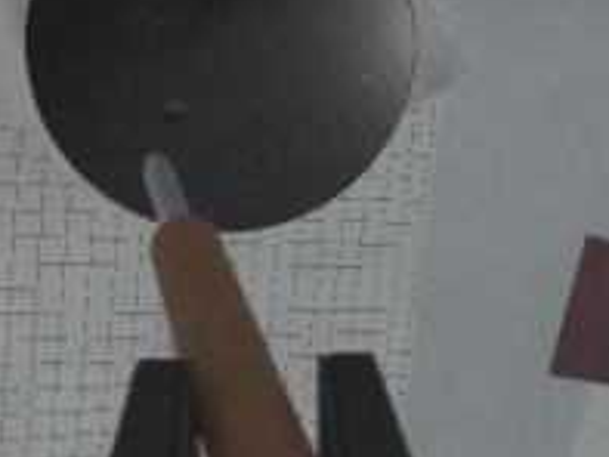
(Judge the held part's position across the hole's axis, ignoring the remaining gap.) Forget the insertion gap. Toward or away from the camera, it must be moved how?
Away from the camera
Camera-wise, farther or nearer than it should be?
Nearer
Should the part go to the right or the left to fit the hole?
It should go to the right.
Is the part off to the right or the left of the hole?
It's off to the left.
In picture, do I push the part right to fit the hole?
Yes
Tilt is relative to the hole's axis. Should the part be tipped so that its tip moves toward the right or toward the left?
Its tip should move toward the right.
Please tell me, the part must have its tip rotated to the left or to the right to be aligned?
To the right.
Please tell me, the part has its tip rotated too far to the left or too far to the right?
Too far to the left.
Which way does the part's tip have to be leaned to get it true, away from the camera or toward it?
Toward
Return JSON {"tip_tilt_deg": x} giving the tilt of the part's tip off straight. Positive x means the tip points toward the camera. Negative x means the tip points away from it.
{"tip_tilt_deg": -4}
